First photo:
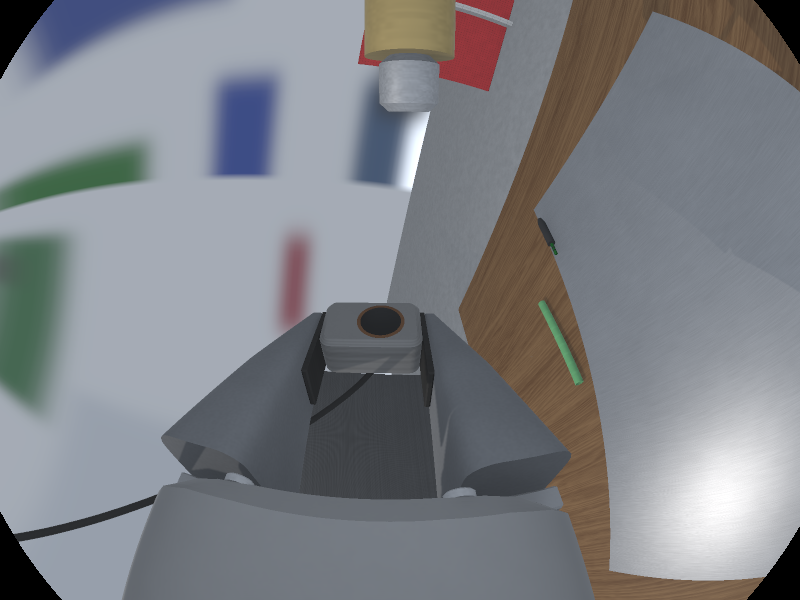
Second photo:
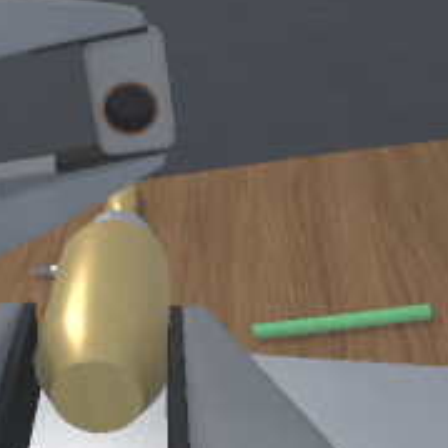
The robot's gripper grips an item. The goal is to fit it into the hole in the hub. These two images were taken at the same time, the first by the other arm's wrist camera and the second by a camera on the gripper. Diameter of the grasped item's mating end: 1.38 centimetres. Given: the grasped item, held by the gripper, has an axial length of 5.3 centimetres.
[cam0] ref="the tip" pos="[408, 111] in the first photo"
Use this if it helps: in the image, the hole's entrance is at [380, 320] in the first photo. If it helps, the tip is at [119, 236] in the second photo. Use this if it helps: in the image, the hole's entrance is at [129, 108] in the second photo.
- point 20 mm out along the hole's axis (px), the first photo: [379, 272]
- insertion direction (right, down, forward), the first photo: [-0.03, 0.79, 0.61]
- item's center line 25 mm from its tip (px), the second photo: [110, 298]
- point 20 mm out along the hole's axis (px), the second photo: [126, 130]
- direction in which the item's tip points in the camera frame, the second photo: [-0.03, -0.47, 0.88]
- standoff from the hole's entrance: 66.7 mm
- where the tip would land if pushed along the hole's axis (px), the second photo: [131, 132]
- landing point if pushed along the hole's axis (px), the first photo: [401, 322]
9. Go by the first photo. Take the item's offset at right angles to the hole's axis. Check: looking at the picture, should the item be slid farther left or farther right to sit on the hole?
Farther left
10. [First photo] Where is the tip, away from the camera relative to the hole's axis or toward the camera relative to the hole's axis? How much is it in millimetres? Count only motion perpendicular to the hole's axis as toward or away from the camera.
toward, 0.8 mm
